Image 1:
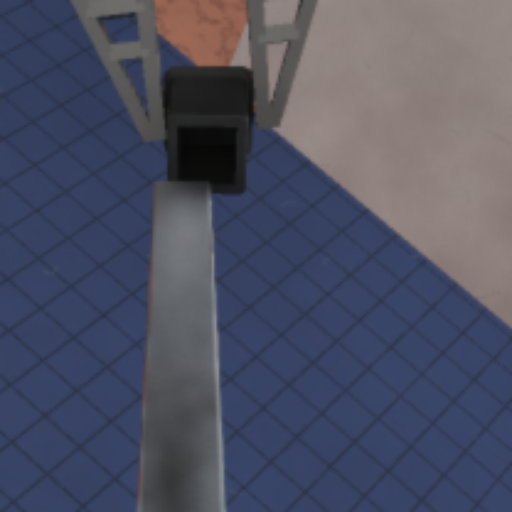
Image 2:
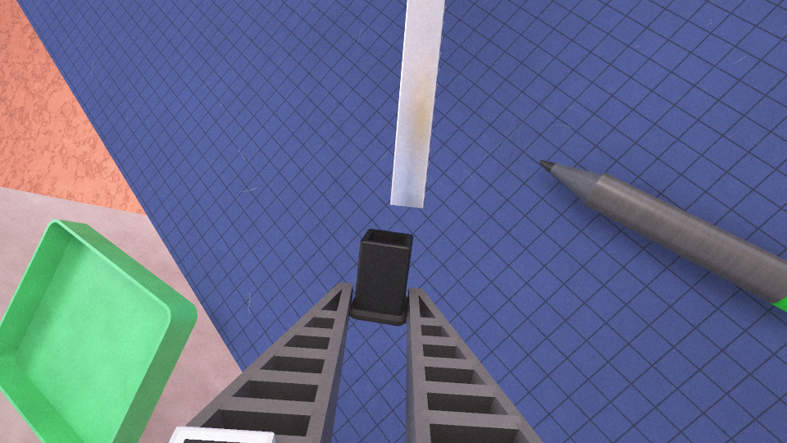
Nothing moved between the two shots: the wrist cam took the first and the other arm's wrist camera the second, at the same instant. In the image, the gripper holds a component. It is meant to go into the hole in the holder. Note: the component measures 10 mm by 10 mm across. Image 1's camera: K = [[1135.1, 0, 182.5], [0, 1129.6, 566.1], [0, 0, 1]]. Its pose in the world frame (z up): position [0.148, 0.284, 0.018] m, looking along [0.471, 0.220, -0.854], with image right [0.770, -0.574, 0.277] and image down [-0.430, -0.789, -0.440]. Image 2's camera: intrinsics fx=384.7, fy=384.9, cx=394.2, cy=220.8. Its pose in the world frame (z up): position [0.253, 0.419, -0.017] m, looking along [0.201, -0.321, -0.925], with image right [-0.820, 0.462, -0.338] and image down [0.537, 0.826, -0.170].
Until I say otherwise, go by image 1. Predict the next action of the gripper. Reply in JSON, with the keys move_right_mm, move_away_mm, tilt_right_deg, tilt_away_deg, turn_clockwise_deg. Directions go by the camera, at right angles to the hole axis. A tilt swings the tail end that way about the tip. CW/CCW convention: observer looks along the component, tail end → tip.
{"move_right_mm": 4.0, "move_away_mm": -5.9, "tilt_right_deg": -2, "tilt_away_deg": 1, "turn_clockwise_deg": 0}

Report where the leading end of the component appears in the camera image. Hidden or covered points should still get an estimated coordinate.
(181, 208)

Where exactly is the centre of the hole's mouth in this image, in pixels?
(206, 156)

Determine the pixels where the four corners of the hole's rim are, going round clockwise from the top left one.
(177, 126), (237, 126), (235, 184), (177, 184)

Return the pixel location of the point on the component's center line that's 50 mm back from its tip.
(181, 347)

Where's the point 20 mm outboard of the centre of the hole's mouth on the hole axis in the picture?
(205, 200)

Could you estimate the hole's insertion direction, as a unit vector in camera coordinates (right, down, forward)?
[0.03, -0.65, 0.76]

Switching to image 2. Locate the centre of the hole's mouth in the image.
(388, 237)

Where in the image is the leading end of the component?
(407, 203)

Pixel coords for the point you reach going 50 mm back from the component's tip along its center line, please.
(425, 23)

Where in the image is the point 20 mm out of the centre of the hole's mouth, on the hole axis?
(396, 170)

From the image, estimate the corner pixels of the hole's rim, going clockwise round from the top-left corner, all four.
(373, 230), (407, 235), (404, 245), (367, 239)

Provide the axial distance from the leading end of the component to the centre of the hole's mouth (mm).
10 mm

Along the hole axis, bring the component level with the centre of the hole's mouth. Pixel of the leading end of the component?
(404, 234)

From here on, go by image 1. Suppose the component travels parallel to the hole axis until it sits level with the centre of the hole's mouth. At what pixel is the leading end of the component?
(183, 186)
